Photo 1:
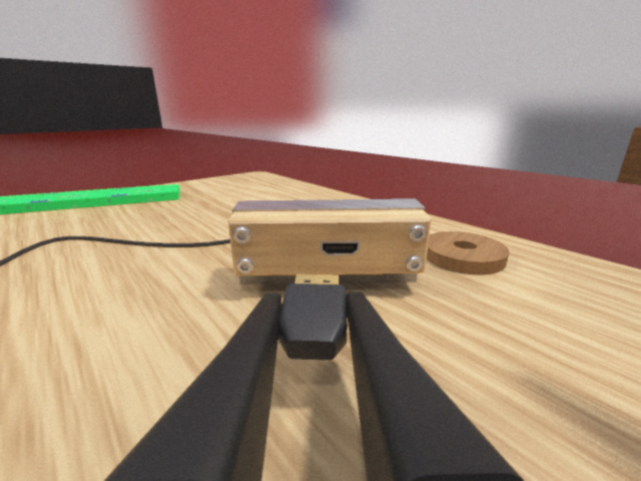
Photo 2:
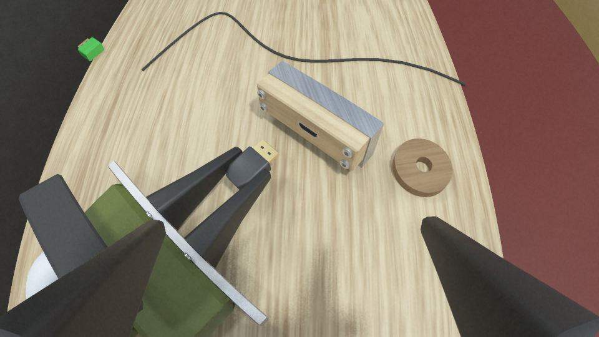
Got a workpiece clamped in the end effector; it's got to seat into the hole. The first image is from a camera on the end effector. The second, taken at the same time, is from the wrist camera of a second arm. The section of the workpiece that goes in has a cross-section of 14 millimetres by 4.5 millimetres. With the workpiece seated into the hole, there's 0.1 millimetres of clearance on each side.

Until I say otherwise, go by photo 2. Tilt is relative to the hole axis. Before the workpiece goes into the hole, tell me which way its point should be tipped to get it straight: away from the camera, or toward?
Away
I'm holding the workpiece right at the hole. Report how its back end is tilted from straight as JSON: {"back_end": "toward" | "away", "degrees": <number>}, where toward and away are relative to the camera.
{"back_end": "away", "degrees": 6}
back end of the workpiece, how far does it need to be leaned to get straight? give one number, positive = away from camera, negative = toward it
-6°
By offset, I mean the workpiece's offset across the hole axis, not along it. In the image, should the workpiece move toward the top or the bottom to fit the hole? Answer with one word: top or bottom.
bottom
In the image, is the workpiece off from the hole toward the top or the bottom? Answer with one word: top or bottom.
top
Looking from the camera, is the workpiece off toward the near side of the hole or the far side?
Far side
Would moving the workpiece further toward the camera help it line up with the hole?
Yes
